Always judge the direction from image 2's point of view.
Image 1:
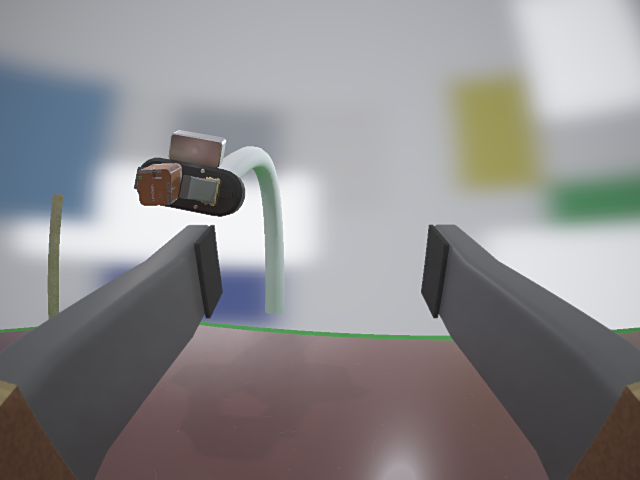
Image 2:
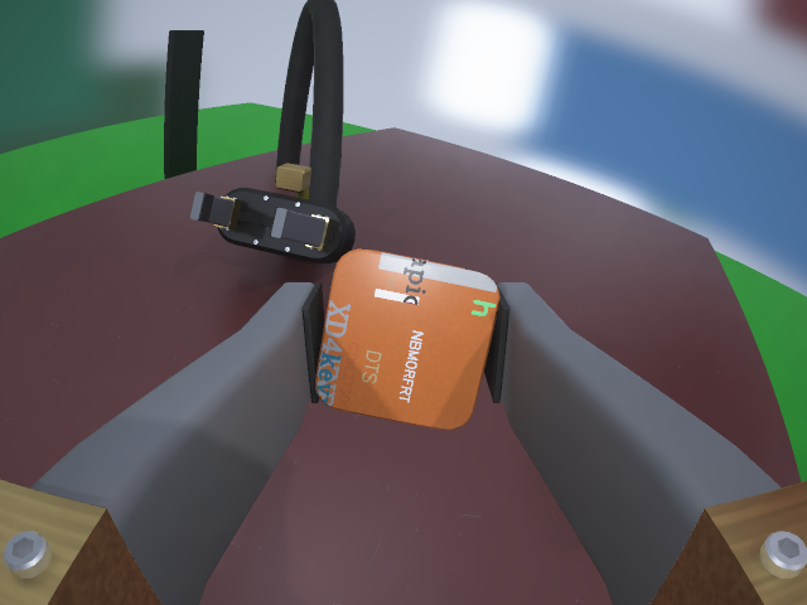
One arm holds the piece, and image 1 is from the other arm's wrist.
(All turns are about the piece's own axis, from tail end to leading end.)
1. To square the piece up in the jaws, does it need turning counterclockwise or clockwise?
Counterclockwise
